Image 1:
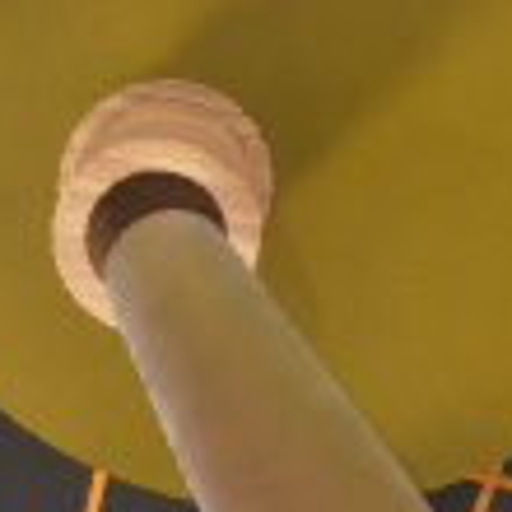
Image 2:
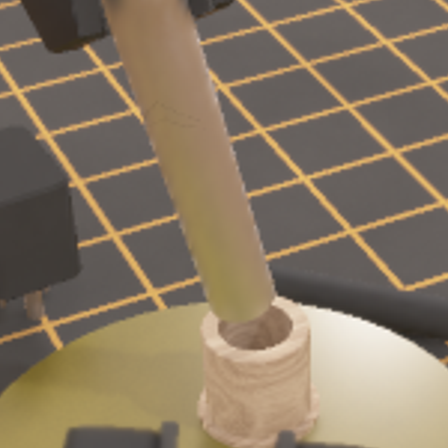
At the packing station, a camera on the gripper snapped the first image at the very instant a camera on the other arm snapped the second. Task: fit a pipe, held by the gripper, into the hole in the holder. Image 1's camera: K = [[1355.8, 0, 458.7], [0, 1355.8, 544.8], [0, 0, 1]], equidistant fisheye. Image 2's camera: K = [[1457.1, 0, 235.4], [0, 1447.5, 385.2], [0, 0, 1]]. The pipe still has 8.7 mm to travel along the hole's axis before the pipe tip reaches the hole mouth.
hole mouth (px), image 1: [156, 239]
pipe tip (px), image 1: [170, 274]
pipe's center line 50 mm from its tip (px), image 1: [288, 475]
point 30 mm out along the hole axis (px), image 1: [141, 331]
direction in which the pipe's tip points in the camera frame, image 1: [-0.37, -0.49, 0.79]
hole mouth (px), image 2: [255, 326]
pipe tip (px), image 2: [242, 297]
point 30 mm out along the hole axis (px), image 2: [249, 218]
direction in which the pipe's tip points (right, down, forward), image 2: [0.22, 0.63, 0.75]
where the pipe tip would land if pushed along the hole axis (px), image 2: [244, 327]
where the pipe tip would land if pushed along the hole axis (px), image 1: [173, 251]
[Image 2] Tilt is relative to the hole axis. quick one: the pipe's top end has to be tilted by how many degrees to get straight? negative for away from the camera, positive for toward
-8°
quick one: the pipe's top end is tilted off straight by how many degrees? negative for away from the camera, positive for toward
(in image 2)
+8°
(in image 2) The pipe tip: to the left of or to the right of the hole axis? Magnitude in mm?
left, 2.5 mm
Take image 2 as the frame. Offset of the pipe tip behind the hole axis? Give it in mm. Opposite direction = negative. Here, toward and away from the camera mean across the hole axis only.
0.0
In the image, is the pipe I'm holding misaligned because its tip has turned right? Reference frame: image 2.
Yes
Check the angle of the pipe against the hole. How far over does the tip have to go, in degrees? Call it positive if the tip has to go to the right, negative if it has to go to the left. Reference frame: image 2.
-10°
